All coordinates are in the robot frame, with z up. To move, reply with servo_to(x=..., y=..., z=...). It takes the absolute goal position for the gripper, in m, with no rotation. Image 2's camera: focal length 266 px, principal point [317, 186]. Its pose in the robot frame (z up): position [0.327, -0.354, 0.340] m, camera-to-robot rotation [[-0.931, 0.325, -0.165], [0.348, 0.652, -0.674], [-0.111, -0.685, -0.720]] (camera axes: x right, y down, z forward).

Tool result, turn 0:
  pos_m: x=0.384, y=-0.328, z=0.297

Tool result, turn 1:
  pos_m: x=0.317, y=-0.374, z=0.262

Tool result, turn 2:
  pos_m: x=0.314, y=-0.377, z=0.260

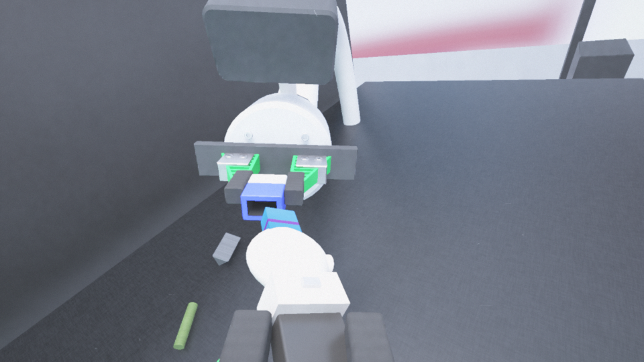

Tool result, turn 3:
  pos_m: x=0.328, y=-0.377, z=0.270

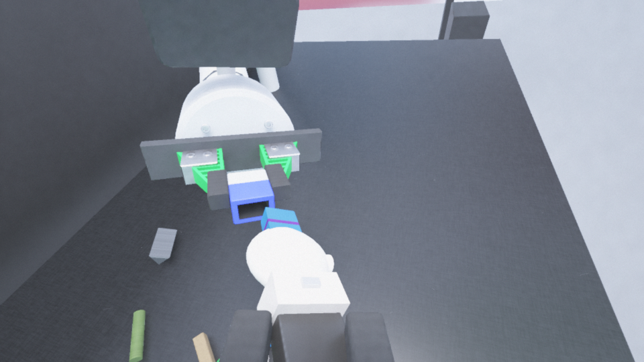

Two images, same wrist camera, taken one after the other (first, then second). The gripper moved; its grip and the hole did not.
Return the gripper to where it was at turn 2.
servo_to(x=0.314, y=-0.377, z=0.260)
